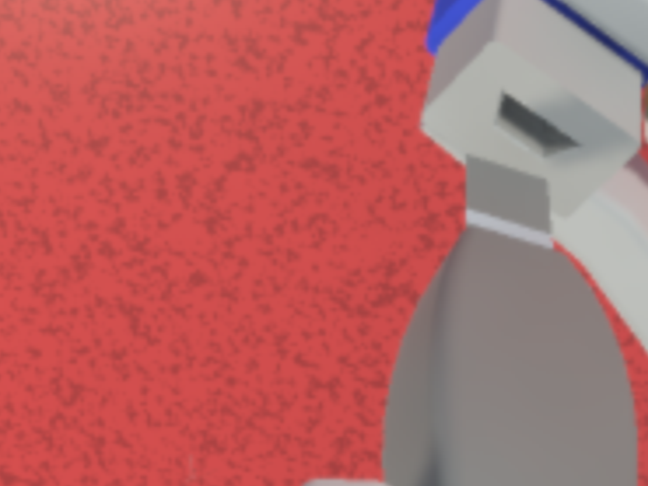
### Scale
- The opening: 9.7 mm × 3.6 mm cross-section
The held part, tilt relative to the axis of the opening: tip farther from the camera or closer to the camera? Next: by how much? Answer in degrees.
Closer, 7°
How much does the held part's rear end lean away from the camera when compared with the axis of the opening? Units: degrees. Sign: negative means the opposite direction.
7
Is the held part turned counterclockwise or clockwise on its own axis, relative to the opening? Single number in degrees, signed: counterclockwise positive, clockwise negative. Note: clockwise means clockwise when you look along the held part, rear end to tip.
12
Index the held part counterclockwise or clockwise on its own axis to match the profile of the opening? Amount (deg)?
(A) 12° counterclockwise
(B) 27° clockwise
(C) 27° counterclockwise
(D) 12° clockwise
D
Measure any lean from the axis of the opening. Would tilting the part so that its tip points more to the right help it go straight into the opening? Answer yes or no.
yes
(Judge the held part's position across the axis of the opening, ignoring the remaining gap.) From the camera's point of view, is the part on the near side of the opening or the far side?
The far side.
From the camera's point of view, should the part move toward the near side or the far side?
Toward the near side.
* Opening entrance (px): x=530, y=131
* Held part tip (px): x=500, y=176
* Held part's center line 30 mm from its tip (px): x=509, y=435
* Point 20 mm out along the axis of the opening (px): x=513, y=263
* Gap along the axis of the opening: 3.2 mm
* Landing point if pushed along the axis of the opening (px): x=503, y=157
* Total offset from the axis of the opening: 4.2 mm
